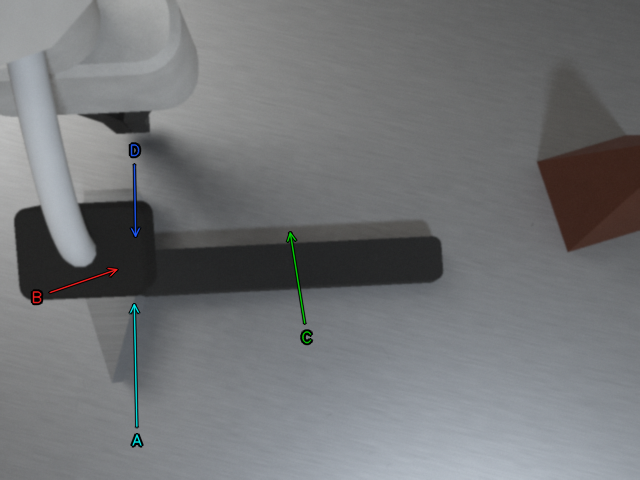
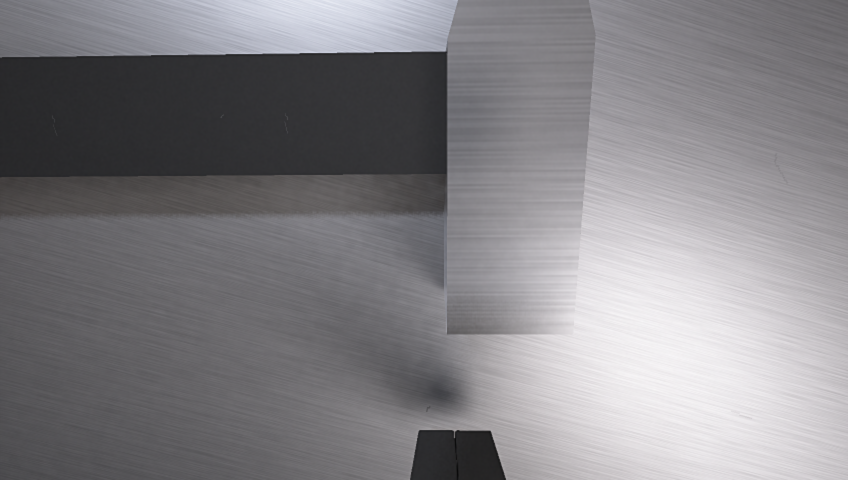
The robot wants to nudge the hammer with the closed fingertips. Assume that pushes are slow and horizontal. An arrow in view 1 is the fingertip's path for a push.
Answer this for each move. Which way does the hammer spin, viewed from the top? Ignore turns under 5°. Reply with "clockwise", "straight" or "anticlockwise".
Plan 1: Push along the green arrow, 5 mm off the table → anticlockwise
